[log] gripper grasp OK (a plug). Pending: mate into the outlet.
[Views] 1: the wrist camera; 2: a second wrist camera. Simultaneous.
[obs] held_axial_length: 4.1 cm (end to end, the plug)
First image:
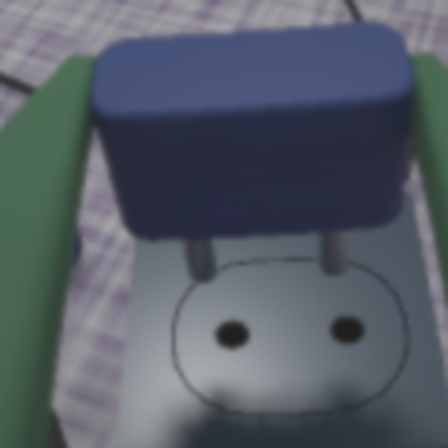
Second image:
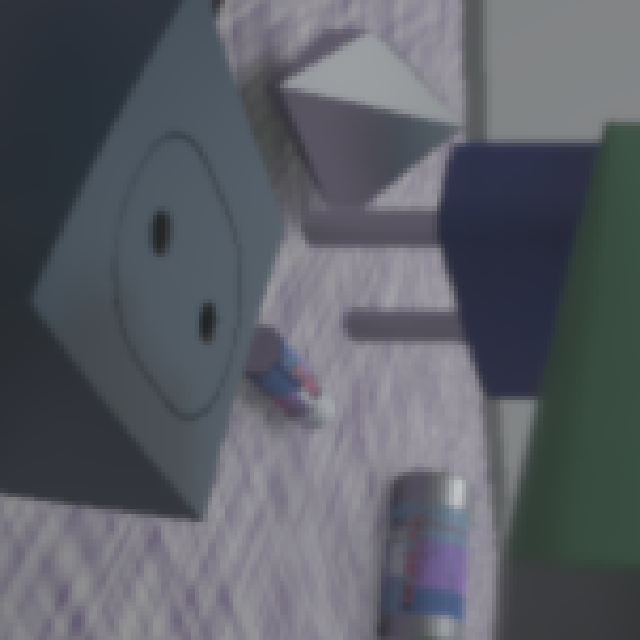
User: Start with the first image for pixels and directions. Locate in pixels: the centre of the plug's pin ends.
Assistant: (268, 271)
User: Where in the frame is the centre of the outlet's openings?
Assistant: (290, 332)
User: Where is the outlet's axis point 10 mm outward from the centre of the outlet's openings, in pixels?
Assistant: (291, 301)
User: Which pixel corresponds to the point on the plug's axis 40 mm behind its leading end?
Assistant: (249, 71)
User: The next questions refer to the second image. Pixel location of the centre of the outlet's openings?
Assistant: (185, 280)
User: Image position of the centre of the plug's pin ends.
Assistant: (328, 279)
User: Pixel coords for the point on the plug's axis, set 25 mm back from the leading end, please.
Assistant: (532, 281)
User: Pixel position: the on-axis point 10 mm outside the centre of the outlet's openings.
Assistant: (254, 282)
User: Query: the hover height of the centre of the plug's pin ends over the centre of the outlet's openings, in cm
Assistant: 2.1 cm
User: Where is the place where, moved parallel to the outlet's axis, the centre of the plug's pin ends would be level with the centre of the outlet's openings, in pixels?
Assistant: (173, 273)
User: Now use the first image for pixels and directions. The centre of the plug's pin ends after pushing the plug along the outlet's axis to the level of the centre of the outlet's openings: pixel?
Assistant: (269, 341)
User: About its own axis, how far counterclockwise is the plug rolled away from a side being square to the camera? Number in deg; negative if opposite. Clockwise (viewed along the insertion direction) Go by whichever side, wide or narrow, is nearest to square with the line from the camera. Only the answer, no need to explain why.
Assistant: -3
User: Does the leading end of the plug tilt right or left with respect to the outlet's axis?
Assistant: Right
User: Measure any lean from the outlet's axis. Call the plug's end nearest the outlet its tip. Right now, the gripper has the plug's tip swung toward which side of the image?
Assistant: Right
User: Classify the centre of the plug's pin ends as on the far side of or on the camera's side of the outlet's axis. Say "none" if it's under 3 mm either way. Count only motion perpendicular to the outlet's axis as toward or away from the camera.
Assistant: none
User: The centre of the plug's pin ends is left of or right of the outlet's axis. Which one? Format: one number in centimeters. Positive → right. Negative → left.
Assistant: -0.3
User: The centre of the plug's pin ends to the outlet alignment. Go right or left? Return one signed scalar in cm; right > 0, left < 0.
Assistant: 0.3
